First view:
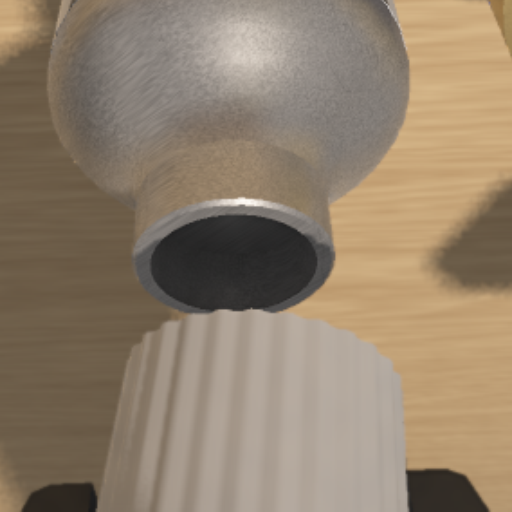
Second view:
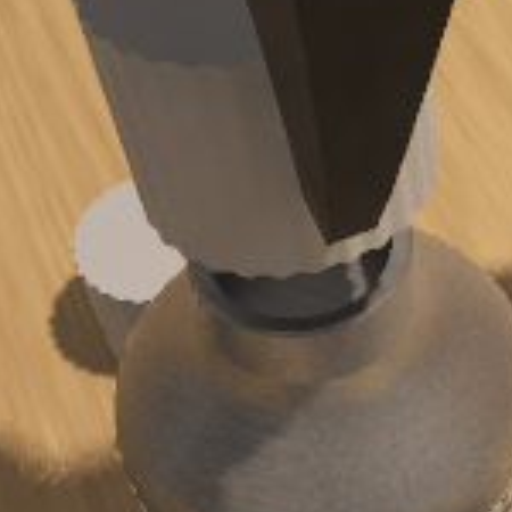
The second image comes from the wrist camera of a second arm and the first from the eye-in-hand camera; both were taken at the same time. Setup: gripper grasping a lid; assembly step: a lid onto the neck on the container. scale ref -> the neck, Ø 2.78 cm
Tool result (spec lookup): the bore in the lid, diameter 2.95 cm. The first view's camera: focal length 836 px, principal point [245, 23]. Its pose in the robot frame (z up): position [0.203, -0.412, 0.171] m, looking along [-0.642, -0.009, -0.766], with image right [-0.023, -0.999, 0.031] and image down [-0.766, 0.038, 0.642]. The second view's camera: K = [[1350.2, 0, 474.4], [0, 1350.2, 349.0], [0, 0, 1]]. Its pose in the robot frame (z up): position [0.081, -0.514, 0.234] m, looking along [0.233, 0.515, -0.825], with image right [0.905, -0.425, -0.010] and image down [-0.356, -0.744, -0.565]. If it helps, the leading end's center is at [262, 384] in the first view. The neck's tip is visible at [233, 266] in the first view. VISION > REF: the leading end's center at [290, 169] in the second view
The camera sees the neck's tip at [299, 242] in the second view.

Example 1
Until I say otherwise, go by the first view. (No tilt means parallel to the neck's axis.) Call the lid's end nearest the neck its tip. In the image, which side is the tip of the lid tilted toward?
Right

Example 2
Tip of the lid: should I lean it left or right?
Left.

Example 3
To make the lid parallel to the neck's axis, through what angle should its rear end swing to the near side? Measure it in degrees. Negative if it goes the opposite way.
0

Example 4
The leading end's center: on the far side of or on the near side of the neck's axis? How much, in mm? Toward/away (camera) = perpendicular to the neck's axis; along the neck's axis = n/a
far side, 0.2 mm
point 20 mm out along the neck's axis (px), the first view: [237, 413]
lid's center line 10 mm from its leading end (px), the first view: [256, 471]
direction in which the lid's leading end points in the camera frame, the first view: [0.09, -0.64, 0.76]
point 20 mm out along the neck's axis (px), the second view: [278, 128]
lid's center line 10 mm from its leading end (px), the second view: [274, 98]
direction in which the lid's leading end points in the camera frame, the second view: [0.06, 0.65, 0.76]
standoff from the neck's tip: 16.5 mm
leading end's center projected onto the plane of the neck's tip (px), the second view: [307, 261]
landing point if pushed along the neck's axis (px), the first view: [257, 266]
